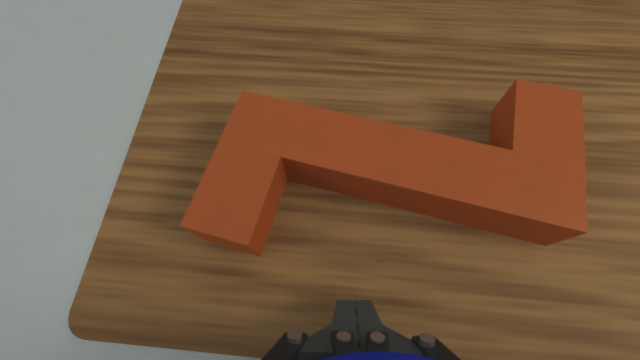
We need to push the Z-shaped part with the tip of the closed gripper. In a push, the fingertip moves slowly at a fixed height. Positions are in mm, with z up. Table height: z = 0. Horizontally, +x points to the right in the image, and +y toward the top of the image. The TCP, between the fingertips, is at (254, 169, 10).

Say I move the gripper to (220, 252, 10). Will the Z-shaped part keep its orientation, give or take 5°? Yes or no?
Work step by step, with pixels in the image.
The push goes from (353, 313) to (277, 129).
In the image, it goes mostly up.
The center of mass is at (390, 166).
The push's line passes left of the center of mass.
Pushing up, left of the center of mass, turns it clockwise.
Answer: No

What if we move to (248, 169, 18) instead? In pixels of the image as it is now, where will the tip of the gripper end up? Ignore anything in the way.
(339, 312)
